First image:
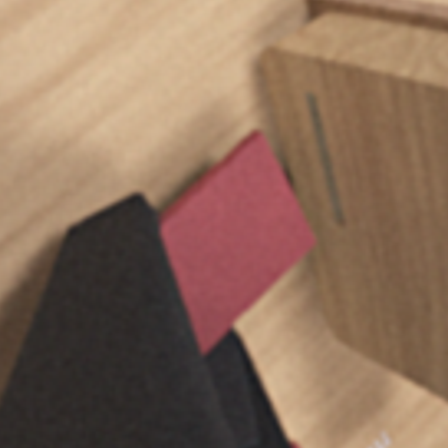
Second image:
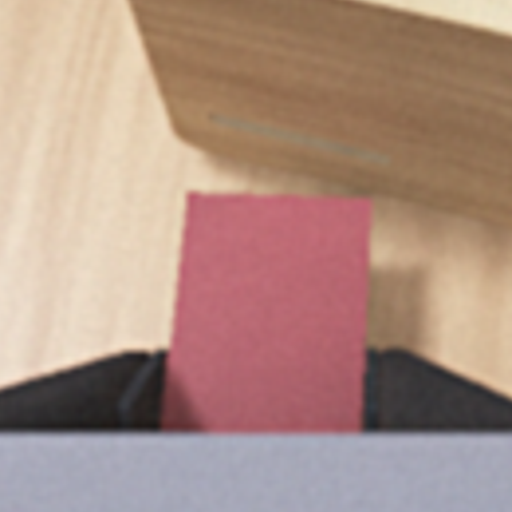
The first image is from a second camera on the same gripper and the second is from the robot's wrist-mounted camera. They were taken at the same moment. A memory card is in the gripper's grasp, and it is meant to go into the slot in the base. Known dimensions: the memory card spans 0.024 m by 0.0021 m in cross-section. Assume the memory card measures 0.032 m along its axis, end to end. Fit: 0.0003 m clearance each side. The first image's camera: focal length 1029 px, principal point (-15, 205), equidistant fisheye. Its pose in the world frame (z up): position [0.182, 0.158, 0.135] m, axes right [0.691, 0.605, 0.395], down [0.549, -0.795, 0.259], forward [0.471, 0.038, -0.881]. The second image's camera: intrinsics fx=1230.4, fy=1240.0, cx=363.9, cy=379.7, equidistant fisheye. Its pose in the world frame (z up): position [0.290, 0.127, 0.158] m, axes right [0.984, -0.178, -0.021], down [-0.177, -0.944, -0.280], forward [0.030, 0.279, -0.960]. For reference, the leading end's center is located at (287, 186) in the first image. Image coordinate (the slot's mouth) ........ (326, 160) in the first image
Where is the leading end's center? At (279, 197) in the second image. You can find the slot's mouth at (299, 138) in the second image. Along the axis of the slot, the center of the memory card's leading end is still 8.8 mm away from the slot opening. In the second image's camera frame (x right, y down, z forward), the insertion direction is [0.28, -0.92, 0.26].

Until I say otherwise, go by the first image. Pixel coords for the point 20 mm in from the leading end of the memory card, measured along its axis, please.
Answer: (199, 271)
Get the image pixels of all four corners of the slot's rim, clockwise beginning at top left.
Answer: (304, 91), (315, 94), (345, 226), (335, 222)
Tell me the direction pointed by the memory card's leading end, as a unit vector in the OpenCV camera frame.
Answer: [0.74, -0.65, 0.15]
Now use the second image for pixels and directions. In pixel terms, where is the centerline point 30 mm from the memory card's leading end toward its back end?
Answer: (261, 425)
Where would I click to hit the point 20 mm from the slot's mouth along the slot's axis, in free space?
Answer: (252, 276)
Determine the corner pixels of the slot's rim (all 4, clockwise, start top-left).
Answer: (210, 113), (389, 156), (389, 165), (212, 122)
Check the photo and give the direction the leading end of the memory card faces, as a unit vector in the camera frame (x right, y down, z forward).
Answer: [0.05, -0.96, 0.29]
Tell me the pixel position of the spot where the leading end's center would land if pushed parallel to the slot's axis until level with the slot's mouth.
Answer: (299, 138)
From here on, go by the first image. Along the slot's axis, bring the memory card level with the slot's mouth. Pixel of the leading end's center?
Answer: (326, 161)
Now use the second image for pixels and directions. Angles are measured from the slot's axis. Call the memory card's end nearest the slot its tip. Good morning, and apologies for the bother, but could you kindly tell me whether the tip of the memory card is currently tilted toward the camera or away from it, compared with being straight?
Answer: Away
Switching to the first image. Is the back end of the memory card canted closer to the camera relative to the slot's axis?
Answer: no
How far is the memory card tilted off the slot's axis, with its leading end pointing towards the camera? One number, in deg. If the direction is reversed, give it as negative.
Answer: +7
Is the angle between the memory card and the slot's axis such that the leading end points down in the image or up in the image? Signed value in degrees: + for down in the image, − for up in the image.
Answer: -11
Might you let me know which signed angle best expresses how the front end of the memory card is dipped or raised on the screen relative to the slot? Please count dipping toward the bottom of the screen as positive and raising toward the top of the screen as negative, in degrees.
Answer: -11°
